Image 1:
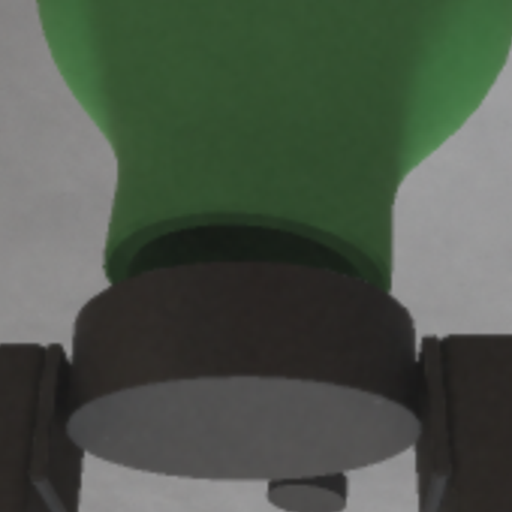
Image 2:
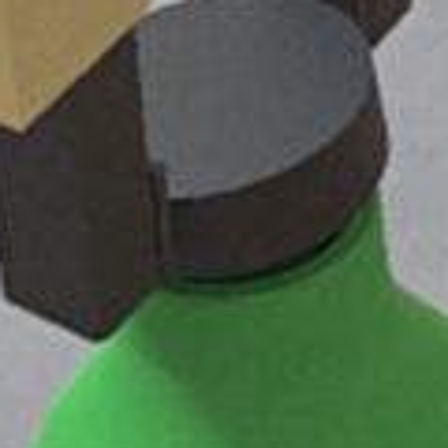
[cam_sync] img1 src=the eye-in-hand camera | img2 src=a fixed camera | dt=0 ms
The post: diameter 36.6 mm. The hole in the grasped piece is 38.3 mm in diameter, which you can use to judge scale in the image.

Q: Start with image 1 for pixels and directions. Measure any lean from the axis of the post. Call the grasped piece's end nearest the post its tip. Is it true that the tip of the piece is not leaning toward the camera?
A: No
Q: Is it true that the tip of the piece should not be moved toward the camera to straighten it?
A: Yes
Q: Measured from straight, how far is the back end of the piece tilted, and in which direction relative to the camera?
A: 2°, away from the camera
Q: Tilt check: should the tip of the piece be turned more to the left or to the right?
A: right
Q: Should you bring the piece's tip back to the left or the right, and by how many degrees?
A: The right, 5°
